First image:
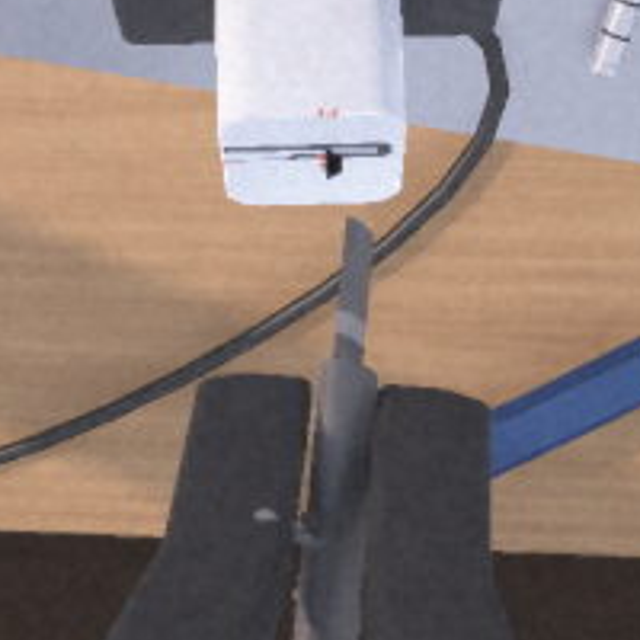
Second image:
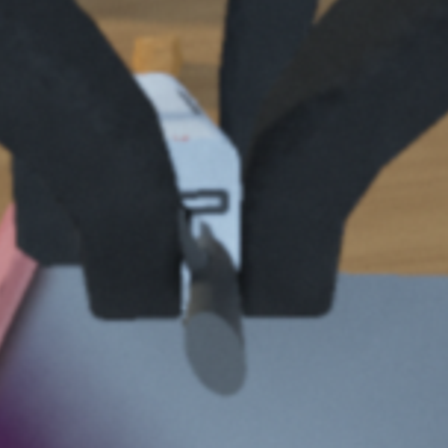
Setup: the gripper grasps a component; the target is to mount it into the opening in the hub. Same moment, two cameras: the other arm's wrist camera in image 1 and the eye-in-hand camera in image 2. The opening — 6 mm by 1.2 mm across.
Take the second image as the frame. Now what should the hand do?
Swing the component's tail end 7 degrees right, pivoting on its tip. Roll it 23 degrees clockwise, as seen from its tail end. Move the component 1.9 mm left. Then guide it straight in.
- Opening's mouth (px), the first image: (333, 164)
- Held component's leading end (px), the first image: (362, 227)
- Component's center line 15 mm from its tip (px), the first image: (344, 434)
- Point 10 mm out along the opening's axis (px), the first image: (338, 298)
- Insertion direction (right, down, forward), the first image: [-0.03, -0.94, 0.34]
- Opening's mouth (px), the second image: (186, 229)
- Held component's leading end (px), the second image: (213, 240)
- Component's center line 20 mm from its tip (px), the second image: (214, 293)
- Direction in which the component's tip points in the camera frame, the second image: [0.00, -0.37, 0.93]
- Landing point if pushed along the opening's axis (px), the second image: (206, 229)
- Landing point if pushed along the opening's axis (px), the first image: (359, 164)
